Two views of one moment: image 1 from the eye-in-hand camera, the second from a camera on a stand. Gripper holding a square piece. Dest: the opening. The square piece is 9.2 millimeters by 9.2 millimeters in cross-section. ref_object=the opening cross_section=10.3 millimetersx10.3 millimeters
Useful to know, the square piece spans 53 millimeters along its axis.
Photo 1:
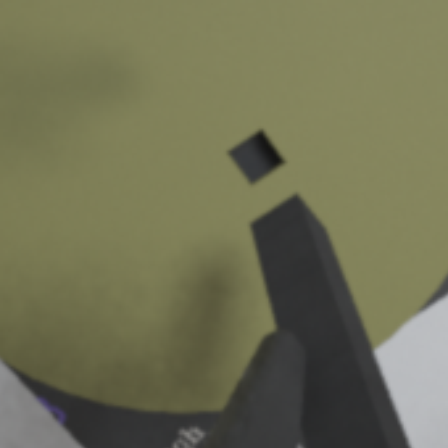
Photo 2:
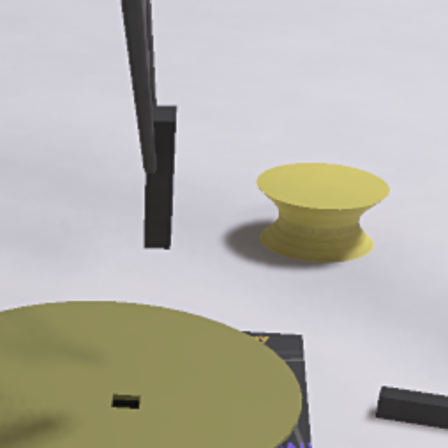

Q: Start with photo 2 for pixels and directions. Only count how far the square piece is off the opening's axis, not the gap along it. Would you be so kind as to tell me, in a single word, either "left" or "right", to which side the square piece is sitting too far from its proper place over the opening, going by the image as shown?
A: right
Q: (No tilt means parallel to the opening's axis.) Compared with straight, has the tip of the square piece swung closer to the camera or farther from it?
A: farther
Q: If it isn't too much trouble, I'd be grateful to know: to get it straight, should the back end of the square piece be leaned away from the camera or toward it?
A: Away
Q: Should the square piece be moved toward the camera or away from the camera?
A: toward the camera
